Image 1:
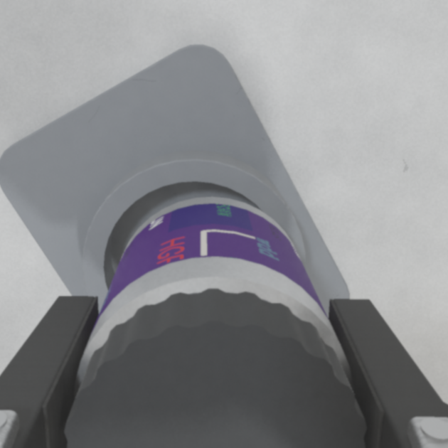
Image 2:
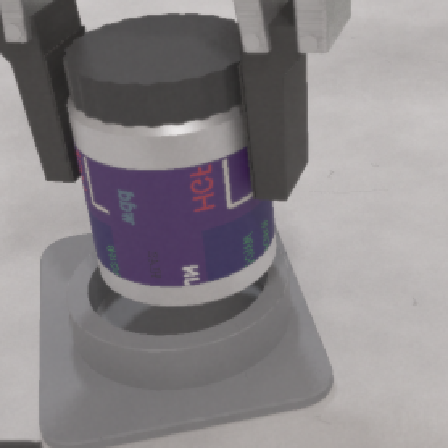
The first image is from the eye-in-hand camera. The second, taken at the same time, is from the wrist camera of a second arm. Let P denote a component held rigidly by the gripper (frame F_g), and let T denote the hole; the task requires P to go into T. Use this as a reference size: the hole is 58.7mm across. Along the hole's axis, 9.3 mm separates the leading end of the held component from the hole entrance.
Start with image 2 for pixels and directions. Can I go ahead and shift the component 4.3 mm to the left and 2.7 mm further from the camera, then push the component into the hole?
Yes. It's already straight, so go ahead.
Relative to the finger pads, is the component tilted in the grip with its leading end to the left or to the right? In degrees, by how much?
left, 1 deg
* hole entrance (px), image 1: [194, 269]
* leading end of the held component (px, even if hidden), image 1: [210, 283]
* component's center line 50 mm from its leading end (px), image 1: [213, 384]
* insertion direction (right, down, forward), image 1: [0.00, -0.23, 0.97]
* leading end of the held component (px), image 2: [188, 257]
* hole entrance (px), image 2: [178, 278]
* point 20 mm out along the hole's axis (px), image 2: [170, 226]
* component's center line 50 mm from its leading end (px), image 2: [169, 114]
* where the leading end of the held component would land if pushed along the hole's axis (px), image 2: [192, 280]
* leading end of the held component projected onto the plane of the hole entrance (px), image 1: [209, 270]
